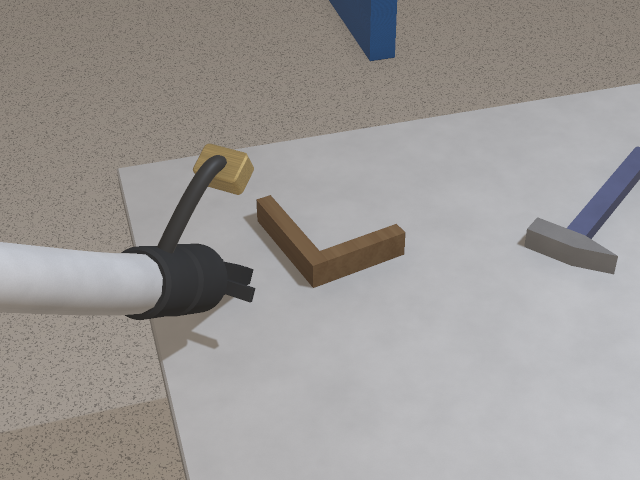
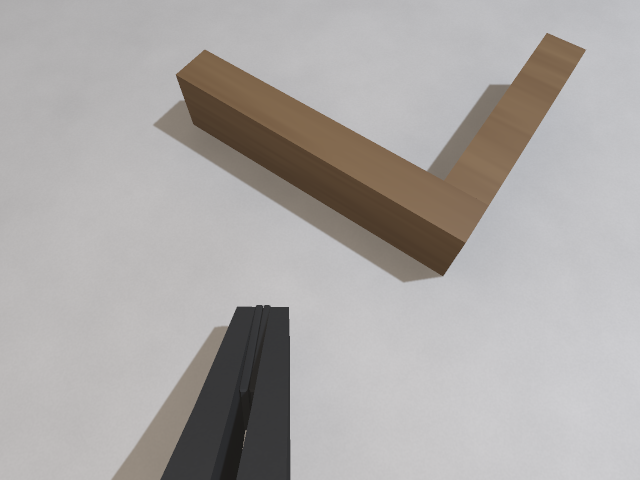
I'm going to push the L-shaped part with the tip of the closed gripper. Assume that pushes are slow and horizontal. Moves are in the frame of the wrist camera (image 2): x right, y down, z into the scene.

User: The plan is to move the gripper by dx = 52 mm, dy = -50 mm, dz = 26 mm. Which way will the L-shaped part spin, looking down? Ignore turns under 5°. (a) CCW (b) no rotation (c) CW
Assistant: a
